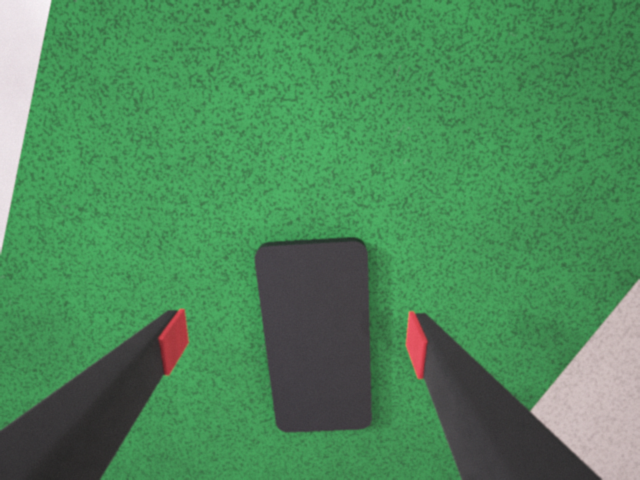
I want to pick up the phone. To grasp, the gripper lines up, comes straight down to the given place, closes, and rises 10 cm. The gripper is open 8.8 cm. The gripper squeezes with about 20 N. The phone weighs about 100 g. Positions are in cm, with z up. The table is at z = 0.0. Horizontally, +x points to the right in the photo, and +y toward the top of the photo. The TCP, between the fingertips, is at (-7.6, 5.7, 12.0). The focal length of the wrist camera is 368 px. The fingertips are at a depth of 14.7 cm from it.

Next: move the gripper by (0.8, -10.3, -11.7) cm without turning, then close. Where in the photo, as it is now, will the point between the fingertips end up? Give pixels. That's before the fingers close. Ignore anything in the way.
(319, 359)

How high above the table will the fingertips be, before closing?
0.3 cm

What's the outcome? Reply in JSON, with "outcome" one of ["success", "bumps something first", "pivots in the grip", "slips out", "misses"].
{"outcome": "success"}

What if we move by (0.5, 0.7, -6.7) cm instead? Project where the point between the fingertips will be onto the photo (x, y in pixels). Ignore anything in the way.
(313, 252)

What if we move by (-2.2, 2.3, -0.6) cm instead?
(240, 266)

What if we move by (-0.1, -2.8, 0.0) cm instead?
(296, 385)
